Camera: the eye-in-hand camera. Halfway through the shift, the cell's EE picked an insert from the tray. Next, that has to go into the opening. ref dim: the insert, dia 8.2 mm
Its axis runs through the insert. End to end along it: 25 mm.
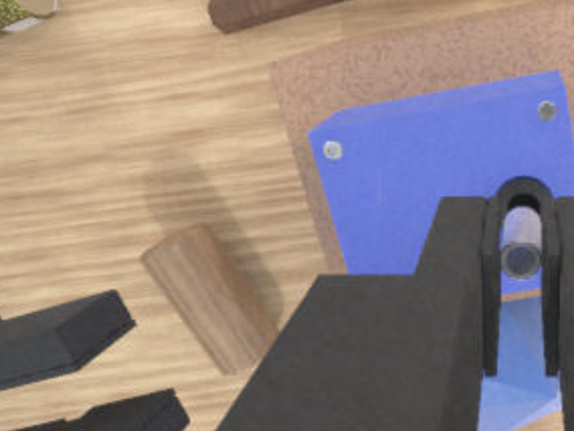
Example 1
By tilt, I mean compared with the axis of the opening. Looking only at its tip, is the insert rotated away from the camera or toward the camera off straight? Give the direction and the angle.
Away from the camera, 2.9°
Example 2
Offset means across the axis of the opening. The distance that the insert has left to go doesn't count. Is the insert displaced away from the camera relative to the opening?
No
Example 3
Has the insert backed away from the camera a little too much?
No
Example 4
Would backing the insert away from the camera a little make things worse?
No
